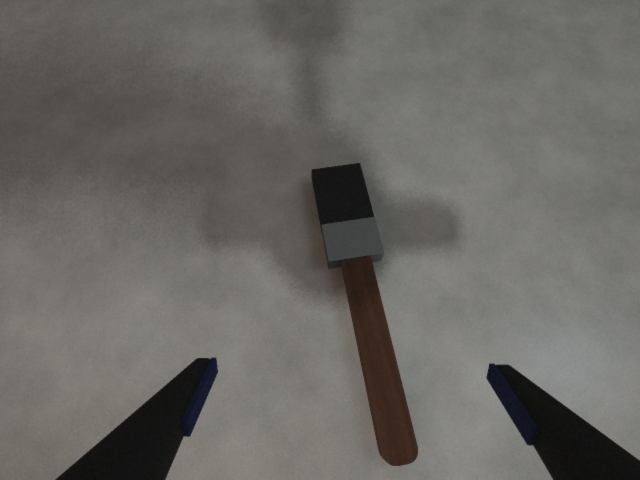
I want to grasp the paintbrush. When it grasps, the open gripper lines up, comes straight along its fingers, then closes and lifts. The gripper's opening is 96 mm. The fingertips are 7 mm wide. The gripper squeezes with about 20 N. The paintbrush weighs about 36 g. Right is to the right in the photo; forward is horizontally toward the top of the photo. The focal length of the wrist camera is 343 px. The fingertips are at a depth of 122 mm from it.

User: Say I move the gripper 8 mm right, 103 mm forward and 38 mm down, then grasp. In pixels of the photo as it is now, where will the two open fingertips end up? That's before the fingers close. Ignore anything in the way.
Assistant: [271, 186] and [435, 188]

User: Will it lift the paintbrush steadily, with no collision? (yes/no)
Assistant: no

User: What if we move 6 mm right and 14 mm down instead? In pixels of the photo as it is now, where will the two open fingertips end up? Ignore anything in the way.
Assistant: [242, 367] and [487, 373]

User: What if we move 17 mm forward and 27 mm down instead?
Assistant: [239, 330] and [453, 335]

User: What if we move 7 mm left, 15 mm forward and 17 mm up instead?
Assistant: [187, 311] and [477, 316]

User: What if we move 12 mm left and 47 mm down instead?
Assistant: [220, 374] and [420, 378]

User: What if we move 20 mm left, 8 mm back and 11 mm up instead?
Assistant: [142, 388] and [443, 395]

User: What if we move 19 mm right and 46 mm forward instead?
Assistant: [277, 247] and [509, 251]

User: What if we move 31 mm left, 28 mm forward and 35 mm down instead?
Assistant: [182, 311] and [380, 315]
